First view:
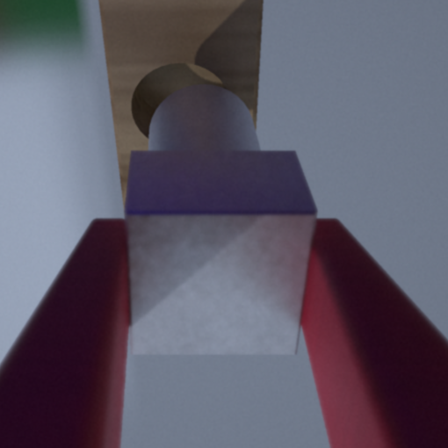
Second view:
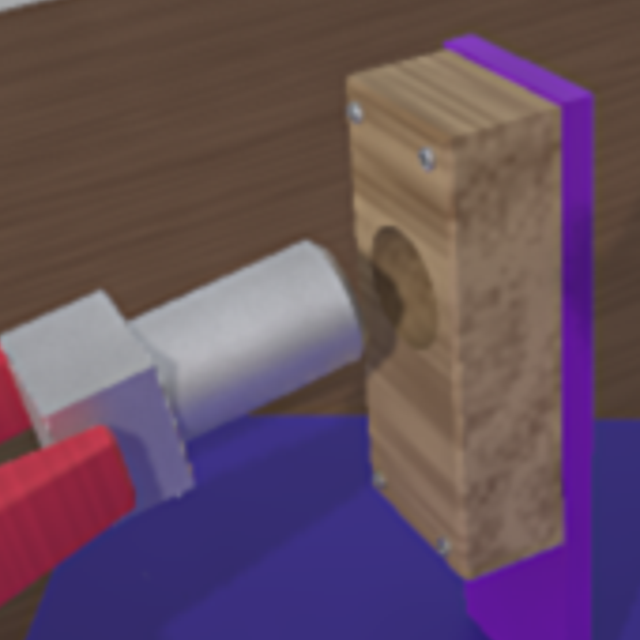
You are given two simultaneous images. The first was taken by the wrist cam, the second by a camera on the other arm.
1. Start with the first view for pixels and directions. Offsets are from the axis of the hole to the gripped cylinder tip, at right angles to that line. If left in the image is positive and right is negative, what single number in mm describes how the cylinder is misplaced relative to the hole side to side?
-5.1 mm

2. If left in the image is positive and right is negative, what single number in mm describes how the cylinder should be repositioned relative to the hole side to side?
+5.1 mm

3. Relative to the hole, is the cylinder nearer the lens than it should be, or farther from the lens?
Nearer

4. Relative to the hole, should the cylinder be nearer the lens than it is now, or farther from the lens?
Farther

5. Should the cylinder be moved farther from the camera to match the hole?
Yes

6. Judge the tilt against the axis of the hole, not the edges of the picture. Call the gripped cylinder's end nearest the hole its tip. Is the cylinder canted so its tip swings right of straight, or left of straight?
Left

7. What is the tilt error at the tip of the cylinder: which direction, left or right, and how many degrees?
Left, 2°

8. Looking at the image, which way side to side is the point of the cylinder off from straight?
Left

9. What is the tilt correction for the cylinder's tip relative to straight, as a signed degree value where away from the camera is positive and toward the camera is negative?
-10°
